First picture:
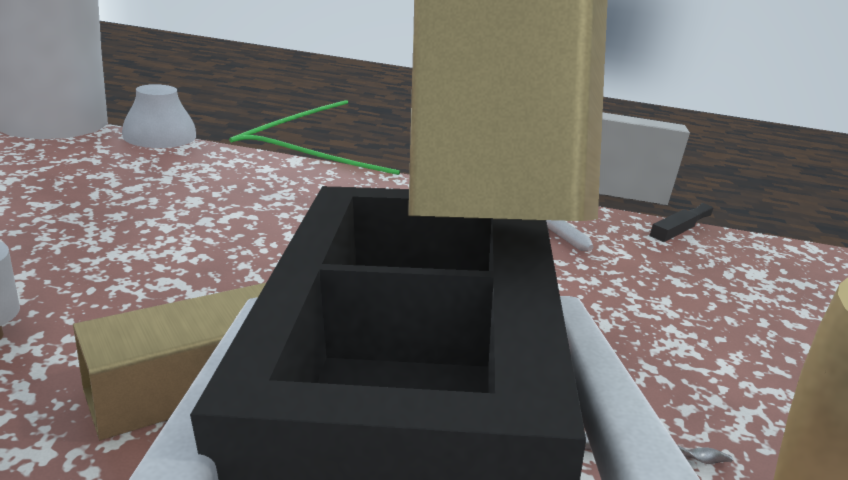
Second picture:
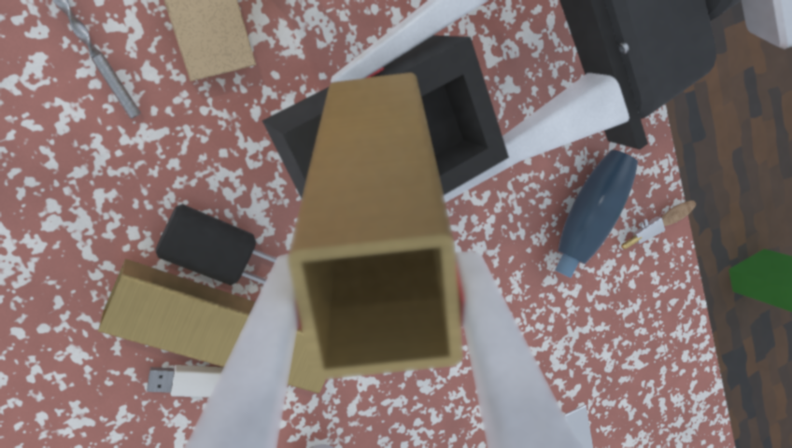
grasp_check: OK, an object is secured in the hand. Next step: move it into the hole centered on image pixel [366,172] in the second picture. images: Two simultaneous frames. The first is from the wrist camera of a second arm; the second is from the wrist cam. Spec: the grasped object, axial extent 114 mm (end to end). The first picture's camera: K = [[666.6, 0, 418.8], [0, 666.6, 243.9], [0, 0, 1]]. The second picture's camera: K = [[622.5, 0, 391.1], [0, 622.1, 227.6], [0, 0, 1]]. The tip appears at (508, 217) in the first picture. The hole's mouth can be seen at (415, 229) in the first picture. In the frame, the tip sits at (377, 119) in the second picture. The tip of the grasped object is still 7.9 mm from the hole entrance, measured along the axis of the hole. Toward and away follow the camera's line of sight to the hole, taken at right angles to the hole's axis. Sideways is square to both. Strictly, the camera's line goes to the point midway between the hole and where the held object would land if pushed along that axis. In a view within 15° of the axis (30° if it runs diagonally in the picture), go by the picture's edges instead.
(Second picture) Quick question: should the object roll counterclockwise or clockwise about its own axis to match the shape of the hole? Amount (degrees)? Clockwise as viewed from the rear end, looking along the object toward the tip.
15° counterclockwise

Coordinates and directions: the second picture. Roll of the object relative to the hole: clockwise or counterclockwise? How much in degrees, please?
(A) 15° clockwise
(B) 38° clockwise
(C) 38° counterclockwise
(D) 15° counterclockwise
A

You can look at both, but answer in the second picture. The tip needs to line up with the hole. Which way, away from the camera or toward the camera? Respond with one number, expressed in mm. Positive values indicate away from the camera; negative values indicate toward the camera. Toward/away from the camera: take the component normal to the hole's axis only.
8.5

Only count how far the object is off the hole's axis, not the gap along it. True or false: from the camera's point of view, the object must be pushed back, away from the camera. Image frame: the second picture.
True

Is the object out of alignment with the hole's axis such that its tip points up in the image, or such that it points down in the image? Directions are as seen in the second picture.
up

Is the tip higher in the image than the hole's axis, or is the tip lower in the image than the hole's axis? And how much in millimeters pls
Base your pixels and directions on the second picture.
18.8 mm higher

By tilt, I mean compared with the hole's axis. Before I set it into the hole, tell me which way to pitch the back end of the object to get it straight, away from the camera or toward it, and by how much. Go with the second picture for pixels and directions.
Away from the camera by 15°

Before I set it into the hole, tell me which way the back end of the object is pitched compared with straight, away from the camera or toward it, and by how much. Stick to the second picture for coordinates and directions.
Toward the camera by 15°

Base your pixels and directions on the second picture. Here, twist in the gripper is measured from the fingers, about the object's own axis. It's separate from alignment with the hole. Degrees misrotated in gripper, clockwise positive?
-6°

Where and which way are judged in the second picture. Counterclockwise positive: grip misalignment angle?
+6°
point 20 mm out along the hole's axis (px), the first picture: (414, 136)
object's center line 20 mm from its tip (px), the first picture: (512, 108)
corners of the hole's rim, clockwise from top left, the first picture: (352, 196), (492, 201), (493, 271), (321, 263)
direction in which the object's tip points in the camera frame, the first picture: [-0.03, 1.00, 0.06]
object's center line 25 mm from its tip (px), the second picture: (377, 145)
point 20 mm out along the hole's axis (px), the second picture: (387, 185)
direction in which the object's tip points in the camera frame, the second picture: [-0.02, -0.47, 0.88]
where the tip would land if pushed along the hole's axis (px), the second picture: (369, 116)
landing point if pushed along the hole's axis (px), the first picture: (506, 254)

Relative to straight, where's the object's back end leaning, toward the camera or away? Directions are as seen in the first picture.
It's leaning away from the camera.

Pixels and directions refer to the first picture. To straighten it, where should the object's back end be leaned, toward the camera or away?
It should be leaned toward the camera.
